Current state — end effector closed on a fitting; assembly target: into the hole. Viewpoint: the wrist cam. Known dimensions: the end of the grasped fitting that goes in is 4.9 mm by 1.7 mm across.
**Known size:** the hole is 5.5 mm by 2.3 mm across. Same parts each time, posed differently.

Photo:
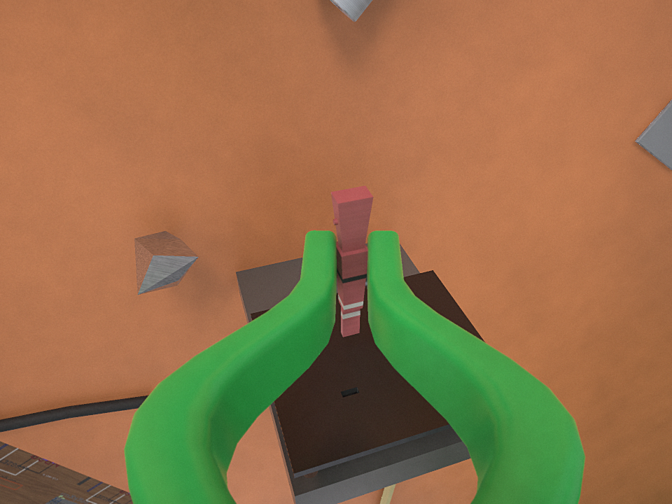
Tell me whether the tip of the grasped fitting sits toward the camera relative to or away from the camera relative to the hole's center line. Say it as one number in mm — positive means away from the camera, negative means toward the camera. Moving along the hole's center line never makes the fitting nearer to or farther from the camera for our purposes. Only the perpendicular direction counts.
0.0
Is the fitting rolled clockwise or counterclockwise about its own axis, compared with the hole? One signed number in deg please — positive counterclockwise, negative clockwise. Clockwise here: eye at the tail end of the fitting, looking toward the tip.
0

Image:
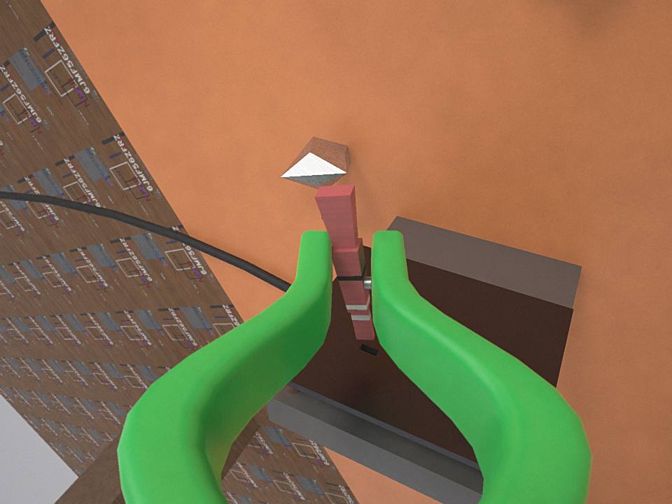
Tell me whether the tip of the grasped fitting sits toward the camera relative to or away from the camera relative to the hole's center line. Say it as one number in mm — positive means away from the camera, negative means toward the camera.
-3.7
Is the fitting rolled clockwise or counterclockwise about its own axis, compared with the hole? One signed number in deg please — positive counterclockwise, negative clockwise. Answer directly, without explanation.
15

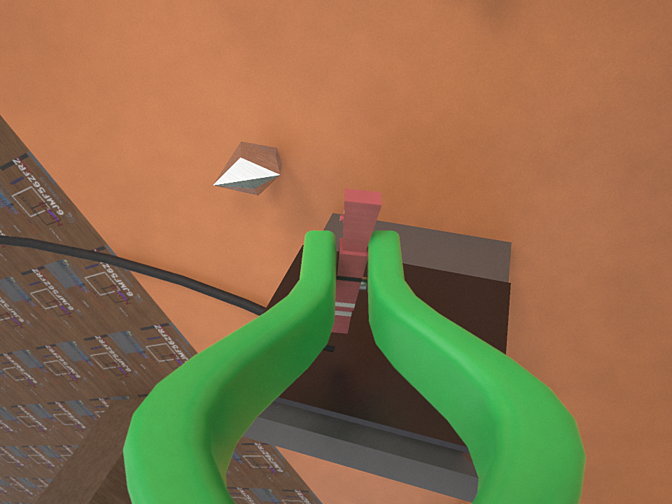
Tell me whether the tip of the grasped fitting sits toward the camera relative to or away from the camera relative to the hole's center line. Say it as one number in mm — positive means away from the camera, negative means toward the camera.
-1.3
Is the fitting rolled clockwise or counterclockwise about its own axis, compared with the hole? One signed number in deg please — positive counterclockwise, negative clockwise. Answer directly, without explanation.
16

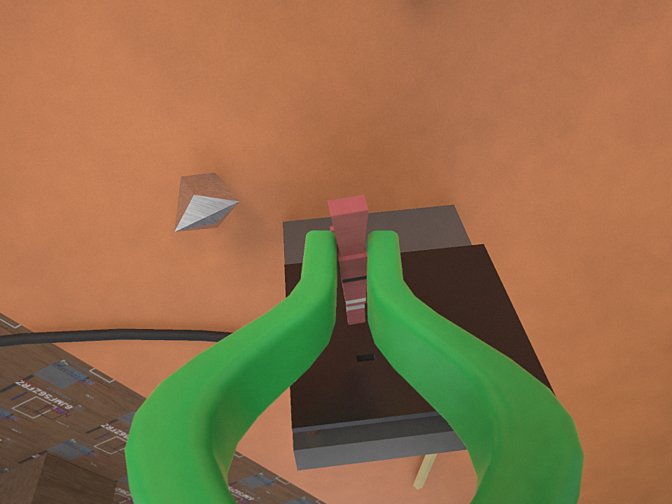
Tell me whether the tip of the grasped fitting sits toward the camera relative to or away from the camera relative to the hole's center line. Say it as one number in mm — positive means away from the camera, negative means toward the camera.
2.5
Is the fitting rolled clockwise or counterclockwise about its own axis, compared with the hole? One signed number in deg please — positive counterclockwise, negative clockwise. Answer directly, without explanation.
3

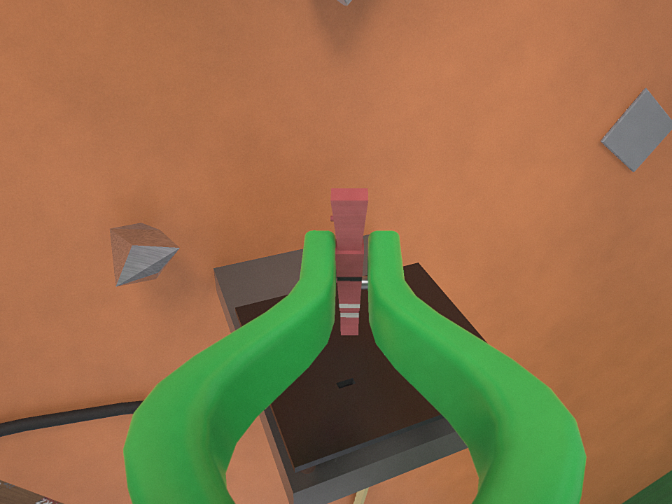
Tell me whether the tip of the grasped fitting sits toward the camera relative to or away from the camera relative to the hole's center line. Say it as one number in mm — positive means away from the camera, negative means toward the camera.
1.1
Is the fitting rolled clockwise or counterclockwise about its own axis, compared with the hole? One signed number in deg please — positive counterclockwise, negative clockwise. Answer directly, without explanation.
-24

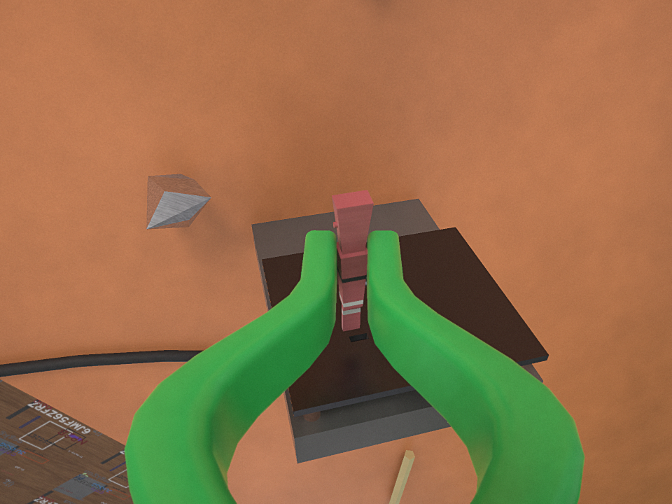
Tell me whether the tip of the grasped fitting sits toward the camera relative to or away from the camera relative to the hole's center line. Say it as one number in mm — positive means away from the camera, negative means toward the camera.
-2.9
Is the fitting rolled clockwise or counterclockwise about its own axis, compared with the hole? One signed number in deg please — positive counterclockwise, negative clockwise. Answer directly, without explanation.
-1

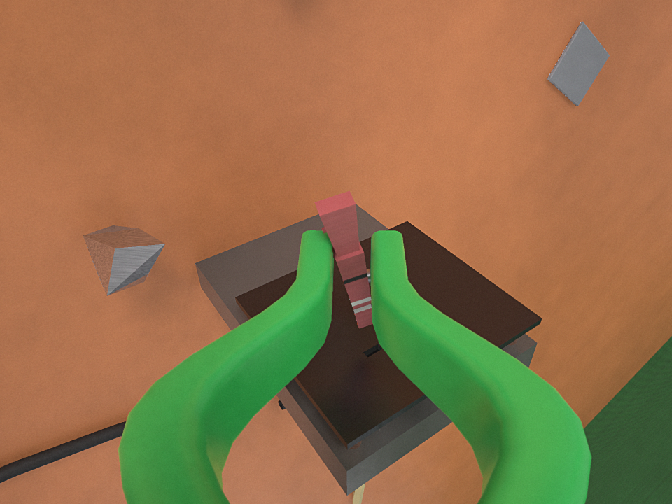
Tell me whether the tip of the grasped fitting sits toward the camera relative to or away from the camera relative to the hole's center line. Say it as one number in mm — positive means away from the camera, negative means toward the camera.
2.0
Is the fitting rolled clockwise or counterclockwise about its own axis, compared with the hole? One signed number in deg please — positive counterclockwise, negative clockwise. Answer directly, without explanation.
-20

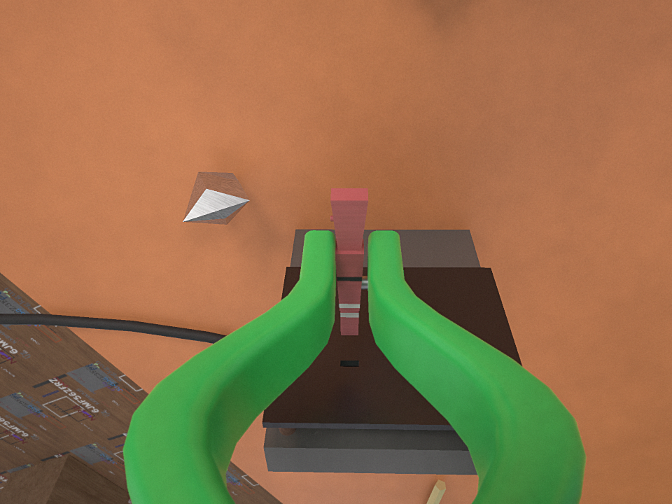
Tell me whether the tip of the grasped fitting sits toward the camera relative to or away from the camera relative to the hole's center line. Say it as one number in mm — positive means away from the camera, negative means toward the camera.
0.0
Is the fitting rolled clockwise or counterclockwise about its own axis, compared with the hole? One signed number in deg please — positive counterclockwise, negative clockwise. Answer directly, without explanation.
0
